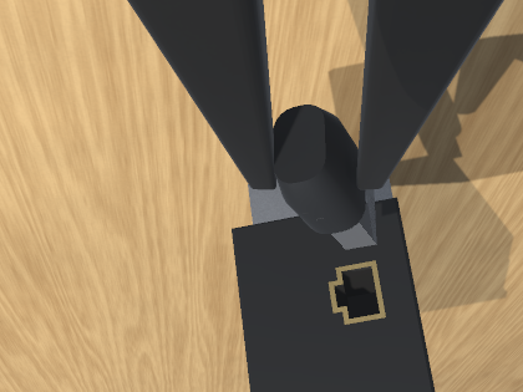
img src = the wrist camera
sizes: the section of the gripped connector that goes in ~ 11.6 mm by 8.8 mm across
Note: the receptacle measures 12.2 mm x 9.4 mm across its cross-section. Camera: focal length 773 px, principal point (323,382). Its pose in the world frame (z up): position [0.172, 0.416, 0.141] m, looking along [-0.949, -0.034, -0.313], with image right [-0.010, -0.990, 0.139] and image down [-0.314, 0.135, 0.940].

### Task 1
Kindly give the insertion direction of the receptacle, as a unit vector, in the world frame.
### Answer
[-0.99, -0.12, 0.00]

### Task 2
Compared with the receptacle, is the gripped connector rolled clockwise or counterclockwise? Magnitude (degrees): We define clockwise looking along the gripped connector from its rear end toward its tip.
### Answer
clockwise, 7.5°

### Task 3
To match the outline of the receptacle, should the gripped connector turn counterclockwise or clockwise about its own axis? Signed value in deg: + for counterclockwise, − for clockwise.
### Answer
7.5

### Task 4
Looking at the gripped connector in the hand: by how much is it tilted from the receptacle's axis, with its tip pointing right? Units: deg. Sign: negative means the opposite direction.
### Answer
13.9

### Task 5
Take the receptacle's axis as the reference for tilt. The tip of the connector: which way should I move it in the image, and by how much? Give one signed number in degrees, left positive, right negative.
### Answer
13.9°

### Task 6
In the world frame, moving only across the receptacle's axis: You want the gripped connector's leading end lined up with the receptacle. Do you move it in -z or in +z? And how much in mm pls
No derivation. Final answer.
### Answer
+z, 5 mm

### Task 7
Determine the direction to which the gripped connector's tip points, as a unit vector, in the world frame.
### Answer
[-0.93, -0.35, -0.06]

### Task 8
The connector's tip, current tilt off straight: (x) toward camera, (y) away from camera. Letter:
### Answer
y

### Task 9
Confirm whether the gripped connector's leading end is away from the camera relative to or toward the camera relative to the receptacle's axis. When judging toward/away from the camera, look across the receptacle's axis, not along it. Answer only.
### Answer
away
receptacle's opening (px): (360,292)
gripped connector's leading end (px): (360,220)
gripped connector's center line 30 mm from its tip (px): (305,152)
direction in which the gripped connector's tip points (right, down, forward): [0.35, 0.19, 0.92]
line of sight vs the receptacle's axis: 24.3°
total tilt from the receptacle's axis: 14.3°
